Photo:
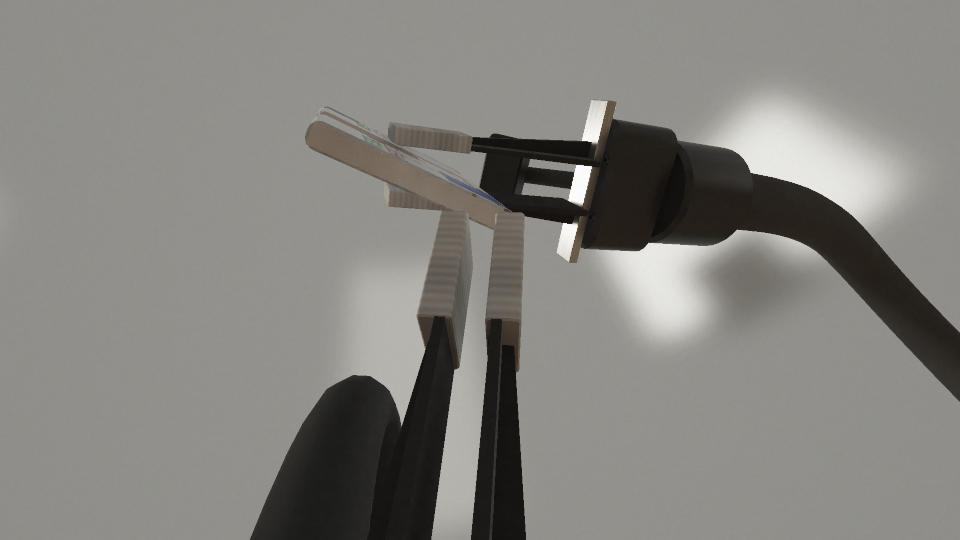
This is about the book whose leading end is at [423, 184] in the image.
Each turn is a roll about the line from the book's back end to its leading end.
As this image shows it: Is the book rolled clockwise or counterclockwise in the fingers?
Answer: Clockwise
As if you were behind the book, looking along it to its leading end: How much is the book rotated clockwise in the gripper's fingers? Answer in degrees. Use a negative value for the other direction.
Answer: -19
